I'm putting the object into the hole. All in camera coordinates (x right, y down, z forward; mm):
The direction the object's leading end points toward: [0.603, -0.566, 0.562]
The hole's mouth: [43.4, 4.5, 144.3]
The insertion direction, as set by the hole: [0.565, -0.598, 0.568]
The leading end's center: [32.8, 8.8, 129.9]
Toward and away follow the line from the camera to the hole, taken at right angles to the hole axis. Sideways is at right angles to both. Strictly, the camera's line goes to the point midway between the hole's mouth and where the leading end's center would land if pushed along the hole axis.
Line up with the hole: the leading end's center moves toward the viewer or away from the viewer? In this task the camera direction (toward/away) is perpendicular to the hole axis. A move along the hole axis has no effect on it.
away
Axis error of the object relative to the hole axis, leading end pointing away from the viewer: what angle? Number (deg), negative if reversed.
0
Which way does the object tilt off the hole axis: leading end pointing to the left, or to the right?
right
